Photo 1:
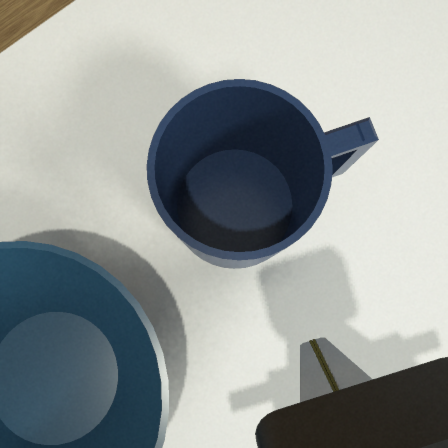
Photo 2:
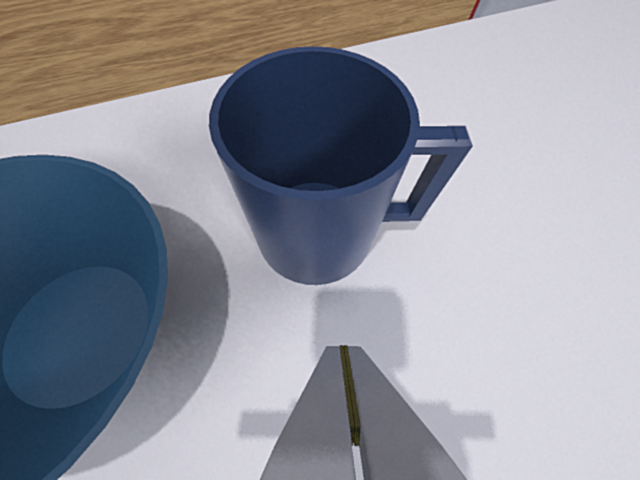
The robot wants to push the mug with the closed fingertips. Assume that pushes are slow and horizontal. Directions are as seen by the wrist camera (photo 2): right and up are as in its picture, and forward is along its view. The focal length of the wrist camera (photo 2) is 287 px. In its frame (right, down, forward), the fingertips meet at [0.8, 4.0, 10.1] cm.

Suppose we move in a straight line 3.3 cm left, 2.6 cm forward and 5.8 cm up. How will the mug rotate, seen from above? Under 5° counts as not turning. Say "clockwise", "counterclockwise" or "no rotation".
clockwise

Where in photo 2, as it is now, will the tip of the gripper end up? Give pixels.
[264, 198]

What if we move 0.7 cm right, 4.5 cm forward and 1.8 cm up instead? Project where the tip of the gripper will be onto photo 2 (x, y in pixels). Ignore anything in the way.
[348, 281]

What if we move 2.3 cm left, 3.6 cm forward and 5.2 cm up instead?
[288, 215]

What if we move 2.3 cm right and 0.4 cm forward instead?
[404, 348]

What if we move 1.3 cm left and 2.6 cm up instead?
[307, 278]

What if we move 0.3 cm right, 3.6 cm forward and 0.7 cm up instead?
[343, 309]

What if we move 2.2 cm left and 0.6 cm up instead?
[280, 336]

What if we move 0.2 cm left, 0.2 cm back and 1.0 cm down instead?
[337, 383]

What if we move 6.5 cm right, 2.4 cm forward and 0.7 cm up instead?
[487, 313]
